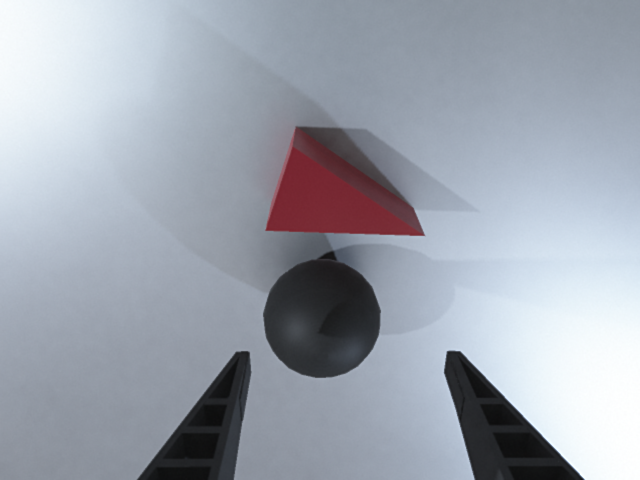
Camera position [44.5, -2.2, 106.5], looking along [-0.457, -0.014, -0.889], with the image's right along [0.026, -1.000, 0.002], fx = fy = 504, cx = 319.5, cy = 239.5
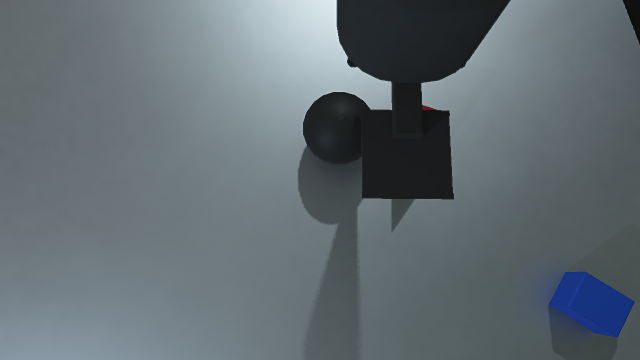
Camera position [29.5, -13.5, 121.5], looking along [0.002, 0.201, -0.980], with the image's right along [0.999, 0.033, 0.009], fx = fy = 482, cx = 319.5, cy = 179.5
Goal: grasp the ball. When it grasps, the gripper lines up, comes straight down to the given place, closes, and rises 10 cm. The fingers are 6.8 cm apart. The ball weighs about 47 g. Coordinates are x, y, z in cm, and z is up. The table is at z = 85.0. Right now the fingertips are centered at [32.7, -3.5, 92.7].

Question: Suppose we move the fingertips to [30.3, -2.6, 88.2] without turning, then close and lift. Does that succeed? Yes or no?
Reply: Yes

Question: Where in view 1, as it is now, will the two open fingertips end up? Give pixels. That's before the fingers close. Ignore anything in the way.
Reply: [244, 335] and [395, 335]

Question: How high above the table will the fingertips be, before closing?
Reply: 3.2 cm
